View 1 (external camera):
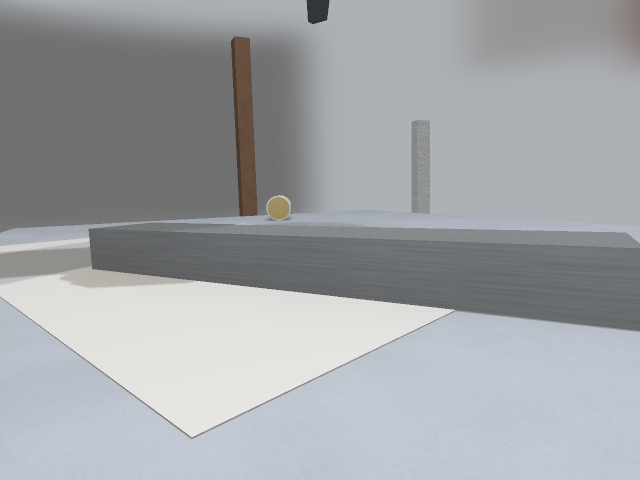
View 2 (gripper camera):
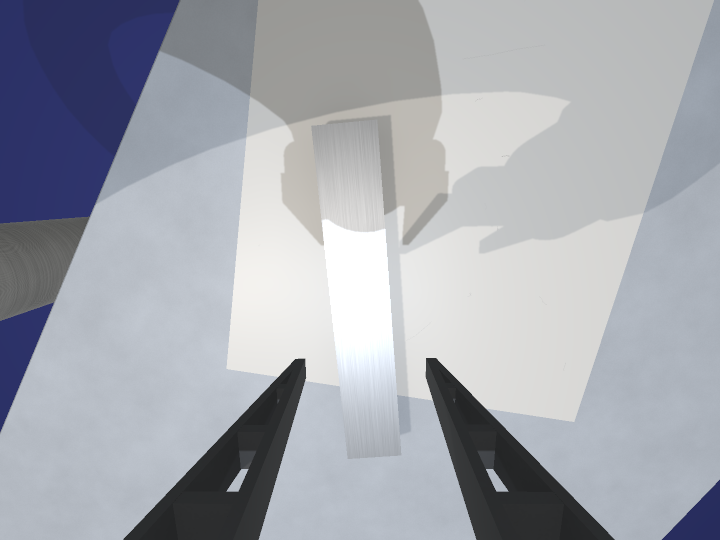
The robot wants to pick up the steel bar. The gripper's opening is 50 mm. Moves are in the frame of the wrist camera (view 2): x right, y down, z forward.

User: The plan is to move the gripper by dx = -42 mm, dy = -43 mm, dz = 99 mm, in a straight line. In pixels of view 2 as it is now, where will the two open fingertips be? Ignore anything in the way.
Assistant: (267, 267) and (338, 266)

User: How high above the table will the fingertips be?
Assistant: 16 mm

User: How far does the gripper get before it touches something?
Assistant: About 110 mm
